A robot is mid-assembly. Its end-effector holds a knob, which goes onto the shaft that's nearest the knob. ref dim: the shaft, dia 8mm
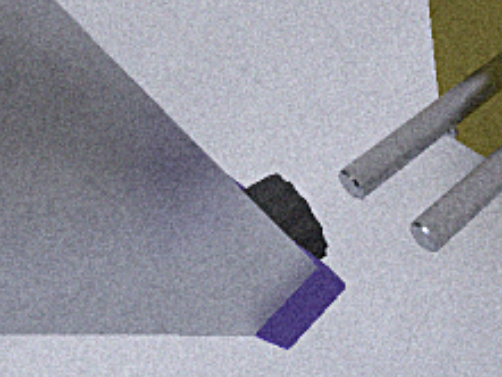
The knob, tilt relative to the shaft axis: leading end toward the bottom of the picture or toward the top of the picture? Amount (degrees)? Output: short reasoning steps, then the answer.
Leading end at (298, 215)
10 mm back along its center line: (253, 242)
If it were straight, that would be at (256, 246)
The difference has a component of 5.6 px toward the top of the picture
At about 5.19 px/mm, that's 5.6 / 5.19 = 1.1 mm
Its rear end leans asin(1.1 / 10) = 6° that way, so its leading end points toward the bottom of the picture
Final answer: Down, 6°
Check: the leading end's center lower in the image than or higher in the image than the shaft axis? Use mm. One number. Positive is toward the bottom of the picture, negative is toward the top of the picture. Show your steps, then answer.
Leading end at (298, 215), shaft at (349, 186)
Gap along the axis ≈ 13.1 mm
Pushed straight on, it lands at (347, 178)
Its miss has a component of 7.4 px toward the top of the picture
Scale that way ≈ 4.67 px/mm
Offset = 7.4 / 4.67 = 1.6 mm
Final answer: -1.6
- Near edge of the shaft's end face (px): (353, 183)
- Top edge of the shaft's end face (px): (339, 174)
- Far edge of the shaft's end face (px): (345, 189)
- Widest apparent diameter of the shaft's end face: 31 px
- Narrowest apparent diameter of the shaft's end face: 11 px
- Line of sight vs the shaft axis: 70°
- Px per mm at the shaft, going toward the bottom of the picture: 4.6
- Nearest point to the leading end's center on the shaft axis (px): (301, 223)
